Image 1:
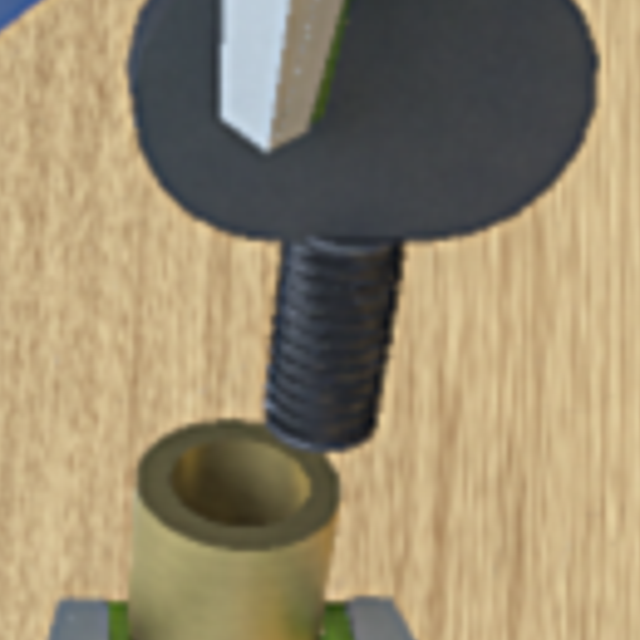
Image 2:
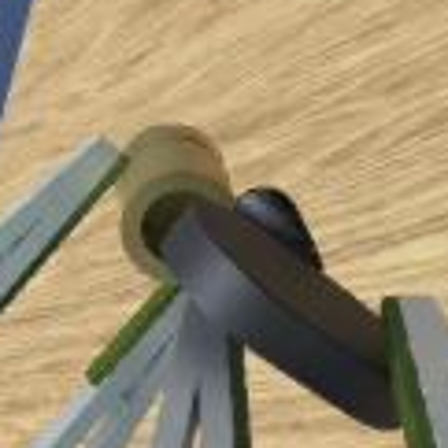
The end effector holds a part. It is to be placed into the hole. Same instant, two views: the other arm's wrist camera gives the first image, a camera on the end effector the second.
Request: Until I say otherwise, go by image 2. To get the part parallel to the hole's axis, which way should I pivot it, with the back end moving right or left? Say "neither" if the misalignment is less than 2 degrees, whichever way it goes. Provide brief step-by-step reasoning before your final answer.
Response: Tip at (262, 219)
30 mm back along its center line: (298, 312)
If it were straight, that would be at (298, 312)
The difference has a component of 0.0 px left
At about 8.96 px/mm, that's 0.0 / 8.96 = 0.0 mm
Its back end leans asin(0.0 / 30) = 0° that way
=> neither
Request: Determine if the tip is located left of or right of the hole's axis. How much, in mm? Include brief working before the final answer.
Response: Tip at (262, 219), hole at (181, 228)
Gap along the axis ≈ 0.1 mm
Pushed straight in, it lands at (262, 219)
Its miss has a component of 80.0 px right
Scale that way ≈ 7.51 px/mm
Offset = 80.0 / 7.51 = 10.7 mm
=> Right, 10.7 mm
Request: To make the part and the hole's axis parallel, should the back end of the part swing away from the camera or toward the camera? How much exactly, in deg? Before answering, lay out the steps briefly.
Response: If it were straight, the part would be seen about 22° from end-on
It's seen about 22° from end-on
Its back end leans 22 - 22 = 0°
=> 0 degrees
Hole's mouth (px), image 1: (239, 482)
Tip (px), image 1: (319, 419)
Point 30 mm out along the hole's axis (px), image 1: (274, 143)
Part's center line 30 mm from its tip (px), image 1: (363, 93)
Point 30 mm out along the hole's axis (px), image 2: (202, 323)
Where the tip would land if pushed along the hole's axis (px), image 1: (319, 421)
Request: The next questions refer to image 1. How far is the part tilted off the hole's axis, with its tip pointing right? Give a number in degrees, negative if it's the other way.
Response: 0
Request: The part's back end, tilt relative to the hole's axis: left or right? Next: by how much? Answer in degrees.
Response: 0 degrees
